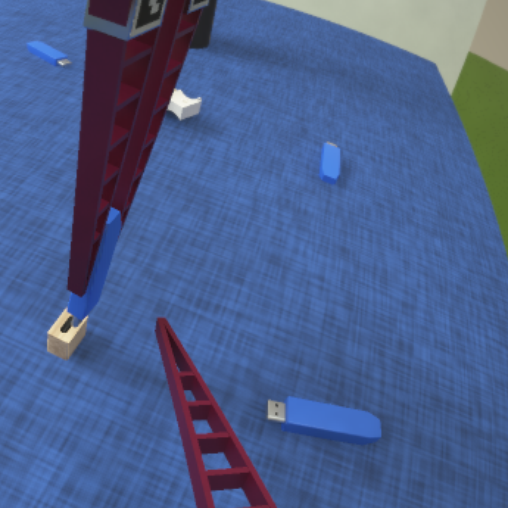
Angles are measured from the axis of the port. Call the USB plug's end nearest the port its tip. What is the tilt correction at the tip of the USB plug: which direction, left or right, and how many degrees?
Right, 6°
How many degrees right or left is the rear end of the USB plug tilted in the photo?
6° right.
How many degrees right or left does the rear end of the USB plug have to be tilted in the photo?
6° left.
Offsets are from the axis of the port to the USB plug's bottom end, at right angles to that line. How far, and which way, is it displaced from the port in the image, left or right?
3.6 mm right
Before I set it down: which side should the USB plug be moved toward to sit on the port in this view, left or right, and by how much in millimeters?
Left, 3.6 millimeters
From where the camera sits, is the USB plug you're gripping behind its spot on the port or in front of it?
In front
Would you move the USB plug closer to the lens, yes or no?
No
